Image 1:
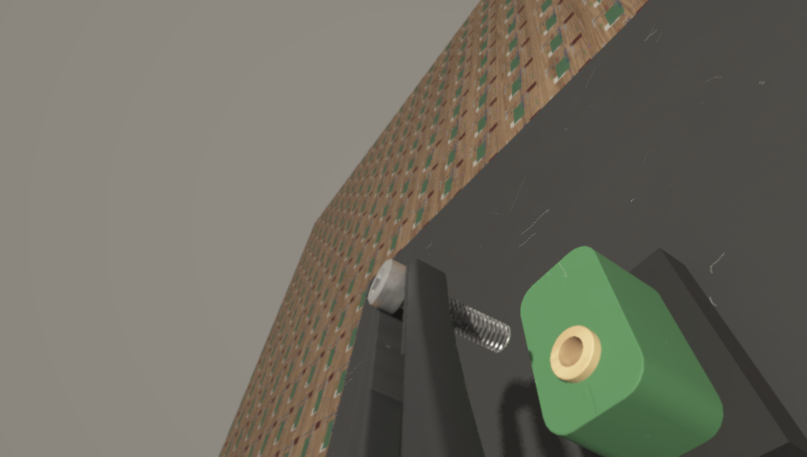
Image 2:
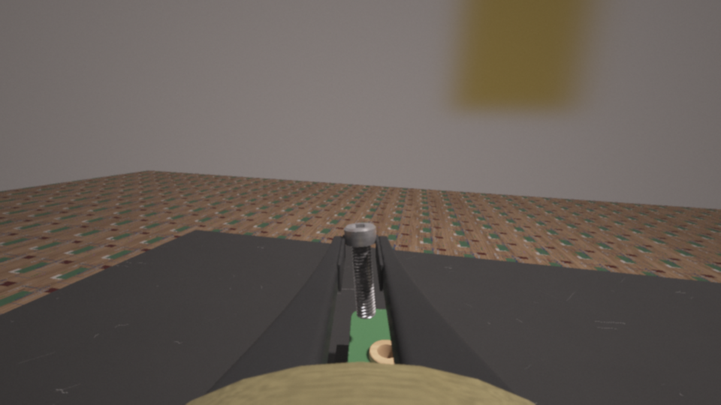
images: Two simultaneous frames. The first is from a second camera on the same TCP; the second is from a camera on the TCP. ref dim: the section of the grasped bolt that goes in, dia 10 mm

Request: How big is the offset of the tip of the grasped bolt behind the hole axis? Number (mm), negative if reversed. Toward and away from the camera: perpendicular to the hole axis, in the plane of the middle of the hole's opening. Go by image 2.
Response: 3
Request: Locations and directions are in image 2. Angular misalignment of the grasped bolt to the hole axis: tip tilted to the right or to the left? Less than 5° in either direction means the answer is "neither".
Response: right
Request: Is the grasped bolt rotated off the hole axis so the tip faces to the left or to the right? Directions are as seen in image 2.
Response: right
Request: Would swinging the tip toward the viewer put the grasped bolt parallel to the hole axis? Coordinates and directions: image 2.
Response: no
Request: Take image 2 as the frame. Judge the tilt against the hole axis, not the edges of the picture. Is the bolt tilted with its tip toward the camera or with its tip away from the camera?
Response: It's tilted 3° with its tip toward the camera.
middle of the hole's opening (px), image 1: (570, 351)
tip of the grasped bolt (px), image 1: (503, 339)
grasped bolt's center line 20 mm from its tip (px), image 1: (450, 314)
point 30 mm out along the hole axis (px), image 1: (498, 311)
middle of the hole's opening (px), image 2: (387, 351)
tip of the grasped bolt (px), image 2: (366, 314)
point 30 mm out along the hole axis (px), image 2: (390, 297)
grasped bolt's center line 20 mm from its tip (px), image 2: (363, 277)
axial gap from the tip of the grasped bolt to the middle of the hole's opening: 18 mm
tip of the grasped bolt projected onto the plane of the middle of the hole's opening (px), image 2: (364, 344)
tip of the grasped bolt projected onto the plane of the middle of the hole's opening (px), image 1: (543, 360)
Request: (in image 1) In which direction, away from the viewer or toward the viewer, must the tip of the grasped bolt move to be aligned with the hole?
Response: toward
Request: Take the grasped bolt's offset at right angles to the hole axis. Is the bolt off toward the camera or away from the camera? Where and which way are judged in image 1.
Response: away from the camera
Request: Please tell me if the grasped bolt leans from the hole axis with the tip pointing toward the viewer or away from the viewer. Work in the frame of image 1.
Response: toward
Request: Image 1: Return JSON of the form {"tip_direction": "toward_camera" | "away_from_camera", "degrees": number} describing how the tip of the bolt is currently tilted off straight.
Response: {"tip_direction": "toward_camera", "degrees": 7}
